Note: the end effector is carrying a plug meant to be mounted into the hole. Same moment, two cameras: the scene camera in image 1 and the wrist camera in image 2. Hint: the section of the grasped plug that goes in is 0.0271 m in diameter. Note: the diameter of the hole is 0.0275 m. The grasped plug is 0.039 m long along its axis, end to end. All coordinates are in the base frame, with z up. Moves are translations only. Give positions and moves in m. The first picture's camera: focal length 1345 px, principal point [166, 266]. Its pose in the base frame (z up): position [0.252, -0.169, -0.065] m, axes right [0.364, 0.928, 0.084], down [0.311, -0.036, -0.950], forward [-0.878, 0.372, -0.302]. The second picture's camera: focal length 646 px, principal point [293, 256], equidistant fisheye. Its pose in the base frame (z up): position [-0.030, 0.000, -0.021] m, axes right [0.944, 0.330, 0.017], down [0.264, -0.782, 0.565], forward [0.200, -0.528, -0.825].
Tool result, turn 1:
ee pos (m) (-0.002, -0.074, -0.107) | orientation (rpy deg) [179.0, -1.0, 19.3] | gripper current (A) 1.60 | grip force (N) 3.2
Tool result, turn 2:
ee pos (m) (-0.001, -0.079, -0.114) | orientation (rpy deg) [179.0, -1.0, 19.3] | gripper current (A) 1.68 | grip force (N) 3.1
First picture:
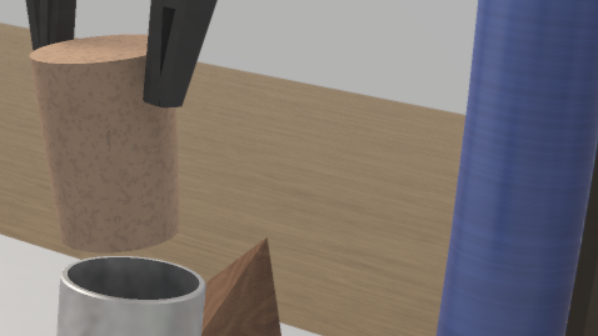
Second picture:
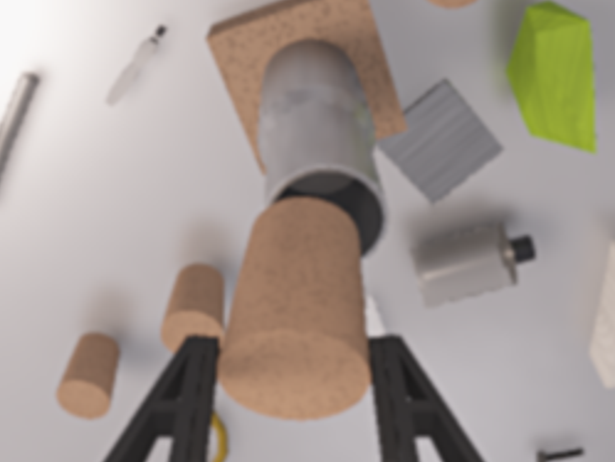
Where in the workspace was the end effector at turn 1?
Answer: (-0.002, -0.074, -0.107)

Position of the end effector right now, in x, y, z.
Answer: (-0.001, -0.079, -0.114)

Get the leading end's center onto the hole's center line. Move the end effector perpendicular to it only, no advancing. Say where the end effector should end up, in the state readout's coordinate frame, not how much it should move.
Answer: (0.004, -0.077, -0.114)
